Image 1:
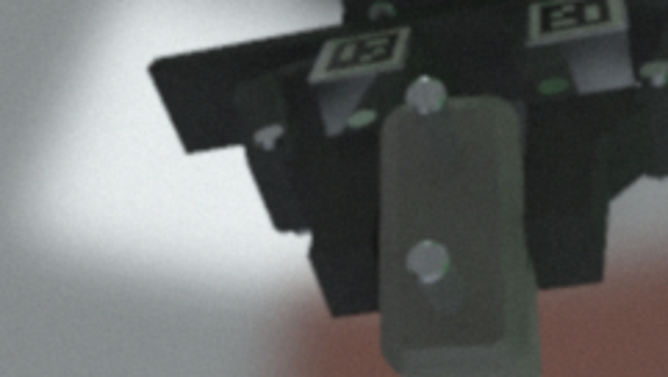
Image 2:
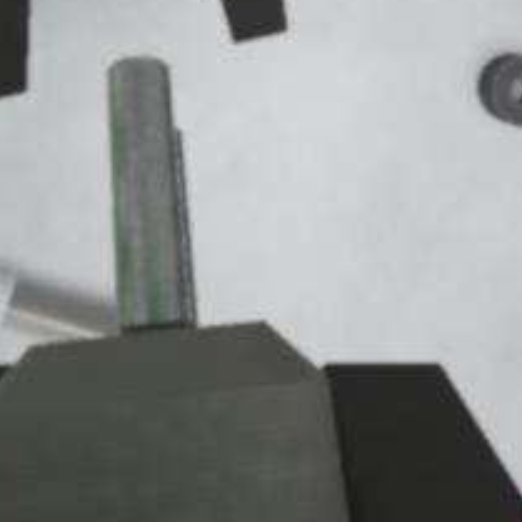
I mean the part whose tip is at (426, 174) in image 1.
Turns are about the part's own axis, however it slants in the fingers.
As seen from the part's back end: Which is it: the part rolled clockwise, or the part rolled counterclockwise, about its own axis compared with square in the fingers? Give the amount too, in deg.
Counterclockwise, 3°
